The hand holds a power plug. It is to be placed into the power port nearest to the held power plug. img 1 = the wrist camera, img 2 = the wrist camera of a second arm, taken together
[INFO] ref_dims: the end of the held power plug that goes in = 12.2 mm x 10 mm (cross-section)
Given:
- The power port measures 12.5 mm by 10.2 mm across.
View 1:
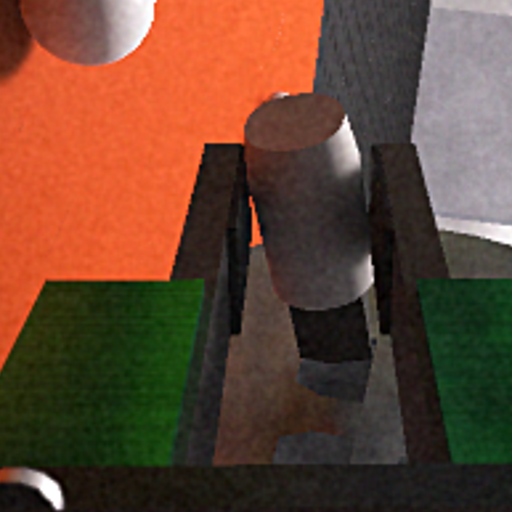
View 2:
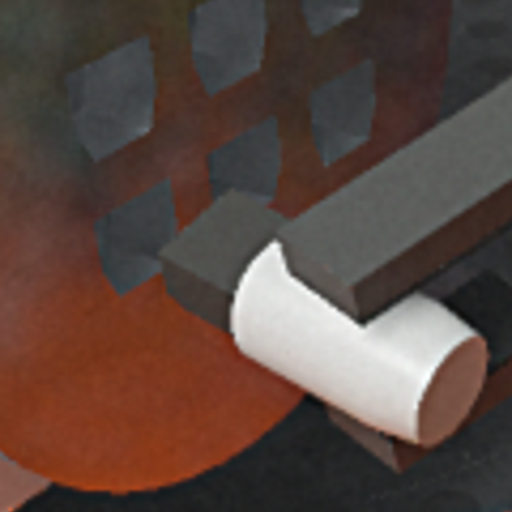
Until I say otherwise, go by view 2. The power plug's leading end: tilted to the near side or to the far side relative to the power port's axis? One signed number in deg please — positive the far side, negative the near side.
-5

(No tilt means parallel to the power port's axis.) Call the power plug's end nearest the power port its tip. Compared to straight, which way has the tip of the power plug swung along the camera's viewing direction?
Toward the camera
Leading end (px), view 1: (335, 332)
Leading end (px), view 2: (200, 253)

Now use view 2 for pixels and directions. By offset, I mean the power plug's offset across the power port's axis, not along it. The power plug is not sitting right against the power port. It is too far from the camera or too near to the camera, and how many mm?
Too far from the camera, by 1 mm.
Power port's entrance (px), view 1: (336, 364)

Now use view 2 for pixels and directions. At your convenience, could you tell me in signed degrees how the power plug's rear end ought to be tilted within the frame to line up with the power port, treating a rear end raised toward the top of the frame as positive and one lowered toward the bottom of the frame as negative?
+8°

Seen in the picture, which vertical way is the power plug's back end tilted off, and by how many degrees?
Down, 8°
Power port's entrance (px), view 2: (139, 240)
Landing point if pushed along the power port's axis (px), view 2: (147, 234)
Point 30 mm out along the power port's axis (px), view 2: (343, 314)
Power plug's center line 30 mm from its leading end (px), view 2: (410, 368)
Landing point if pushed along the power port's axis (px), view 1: (335, 371)
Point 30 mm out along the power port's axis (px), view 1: (339, 206)

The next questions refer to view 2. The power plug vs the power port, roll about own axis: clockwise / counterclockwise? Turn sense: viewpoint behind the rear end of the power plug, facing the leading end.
Counterclockwise
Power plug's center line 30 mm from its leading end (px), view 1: (301, 158)

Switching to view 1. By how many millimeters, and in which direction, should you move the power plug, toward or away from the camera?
1 mm away from the camera

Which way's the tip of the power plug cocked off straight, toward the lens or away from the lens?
Toward

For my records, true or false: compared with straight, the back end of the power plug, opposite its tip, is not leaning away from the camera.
False
